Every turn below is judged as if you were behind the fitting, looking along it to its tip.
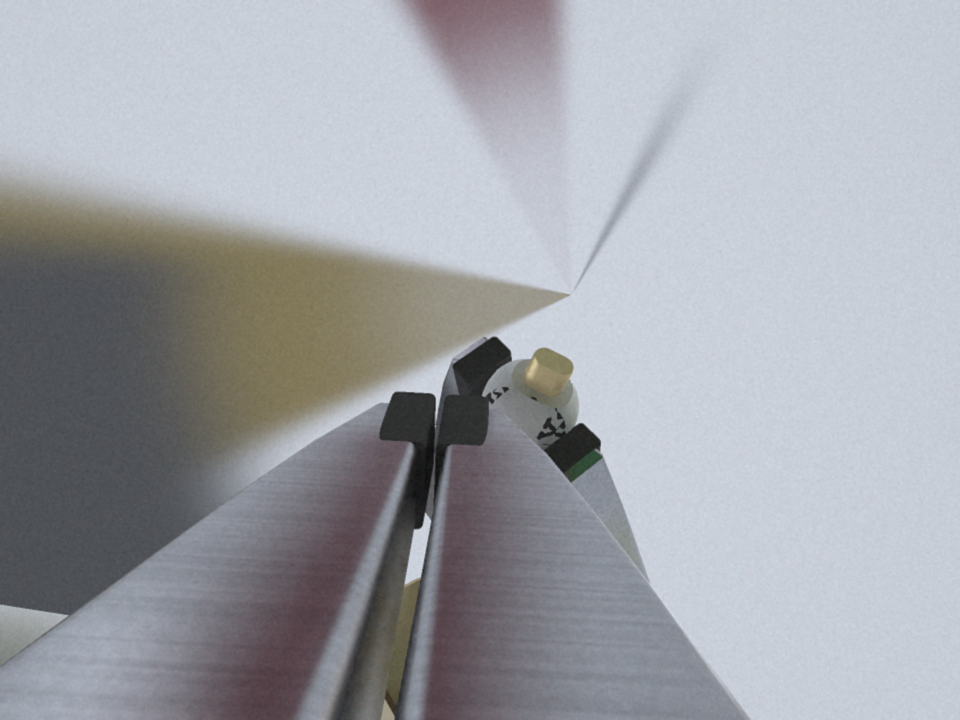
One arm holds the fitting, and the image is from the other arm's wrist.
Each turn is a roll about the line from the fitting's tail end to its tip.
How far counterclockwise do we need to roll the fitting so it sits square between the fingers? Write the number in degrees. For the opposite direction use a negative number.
29
